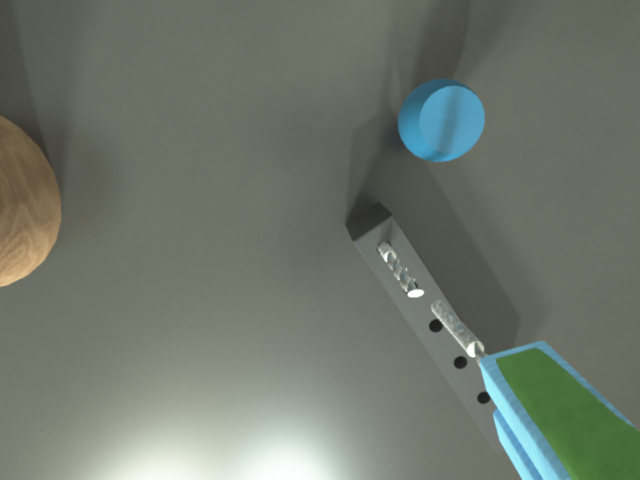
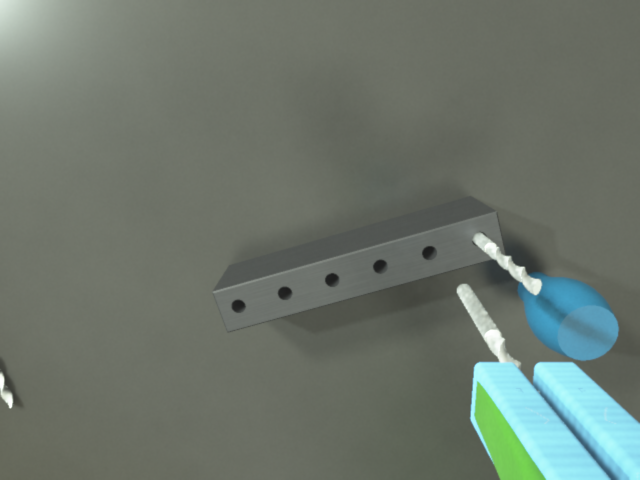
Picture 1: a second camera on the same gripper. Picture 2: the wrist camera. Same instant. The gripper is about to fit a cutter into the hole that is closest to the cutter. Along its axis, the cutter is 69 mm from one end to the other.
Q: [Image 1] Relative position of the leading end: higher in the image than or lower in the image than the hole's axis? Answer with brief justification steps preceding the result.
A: Leading end at (437, 306), hole at (410, 287)
Gap along the axis ≈ 32.7 mm
Pushed straight in, it lands at (414, 275)
Its miss has a component of 11.8 px toward the top of the picture
Scale that way ≈ 2.5 px/mm
Offset = 11.8 / 2.5 = 4.7 mm
=> higher
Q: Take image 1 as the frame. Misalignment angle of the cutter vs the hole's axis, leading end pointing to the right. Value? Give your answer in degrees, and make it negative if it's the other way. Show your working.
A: Leading end at (437, 306)
30 mm back along its center line: (474, 347)
If it were straight, that would be at (468, 347)
The difference has a component of 5.7 px to the right
At about 3.84 px/mm, that's 5.7 / 3.84 = 1.5 mm
Its rear end leans asin(1.5 / 30) = 3° that way, so its leading end points to the left
=> -3
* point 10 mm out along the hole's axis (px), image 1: (416, 296)
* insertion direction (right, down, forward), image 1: [-0.04, -0.22, 0.97]
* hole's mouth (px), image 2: (429, 253)
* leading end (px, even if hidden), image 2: (463, 289)
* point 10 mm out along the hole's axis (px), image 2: (435, 260)
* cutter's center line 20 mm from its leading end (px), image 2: (481, 318)
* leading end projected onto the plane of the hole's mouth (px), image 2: (440, 259)
